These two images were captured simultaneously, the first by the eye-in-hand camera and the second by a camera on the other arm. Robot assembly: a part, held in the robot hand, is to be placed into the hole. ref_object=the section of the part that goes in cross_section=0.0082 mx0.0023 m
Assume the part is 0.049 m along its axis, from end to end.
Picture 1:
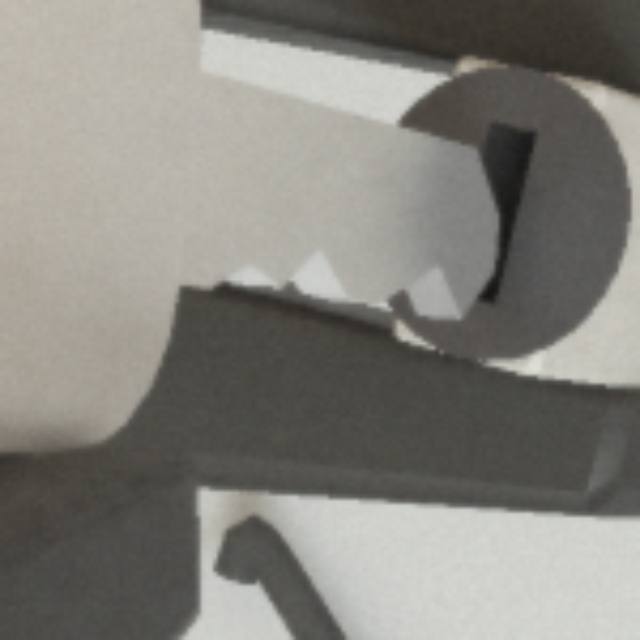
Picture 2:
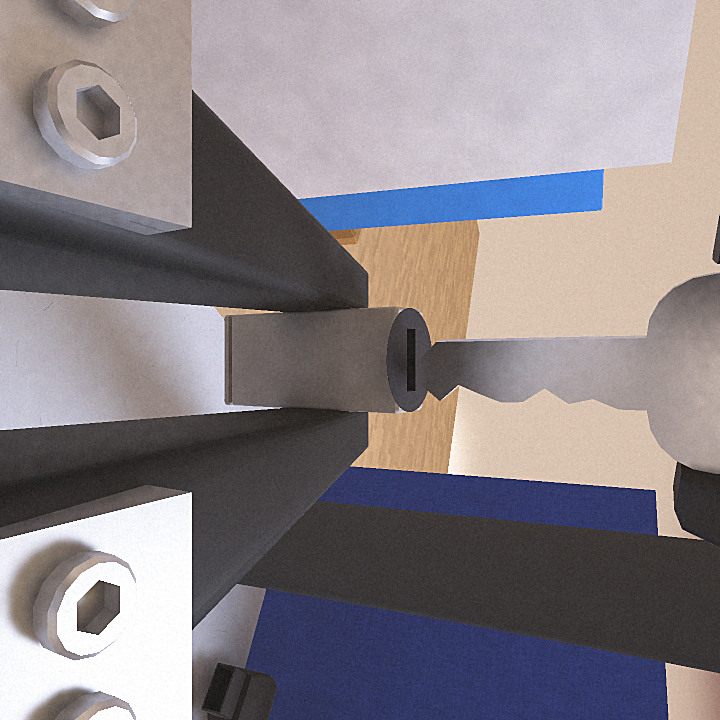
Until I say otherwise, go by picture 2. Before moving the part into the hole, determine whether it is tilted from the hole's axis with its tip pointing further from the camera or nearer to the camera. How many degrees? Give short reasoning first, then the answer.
Tip at (420,371)
30 mm back along its center line: (669,373)
If it were straight, that would be at (669,373)
The difference has a component of 0.5 px further from the camera
At about 0.52 px/mm, that's 0.5 / 0.52 = 1.0 mm
Its rear end leans asin(1.0 / 30) = 2° that way, so its tip points nearer to the camera
Answer: 2 deg nearer

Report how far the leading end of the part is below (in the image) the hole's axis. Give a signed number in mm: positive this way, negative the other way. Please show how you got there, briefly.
Tip at (420,371), hole at (411,359)
Gap along the axis ≈ 1.3 mm
Pushed straight in, it lands at (411,371)
Its miss has a component of 11.1 px toward the bottom of the picture
Scale that way ≈ 7.31 px/mm
Offset = 11.1 / 7.31 = 1.5 mm
Answer: +1.5

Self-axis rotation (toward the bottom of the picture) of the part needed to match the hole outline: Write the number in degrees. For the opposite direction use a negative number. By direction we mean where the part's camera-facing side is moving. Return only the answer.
-10
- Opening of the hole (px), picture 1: (493,212)
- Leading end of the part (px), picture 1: (475,241)
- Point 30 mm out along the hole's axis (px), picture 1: (127,127)
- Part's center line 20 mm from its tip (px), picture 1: (258,195)
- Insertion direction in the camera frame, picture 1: [0.57, 0.12, 0.81]
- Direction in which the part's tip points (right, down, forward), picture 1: [0.54, 0.12, 0.83]
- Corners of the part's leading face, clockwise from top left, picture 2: (416,363), (422,360), (424,378), (417,381)
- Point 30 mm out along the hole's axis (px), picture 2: (656,359)
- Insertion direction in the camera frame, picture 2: [-0.86, 0.00, 0.51]
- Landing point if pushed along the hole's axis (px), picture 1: (488,244)
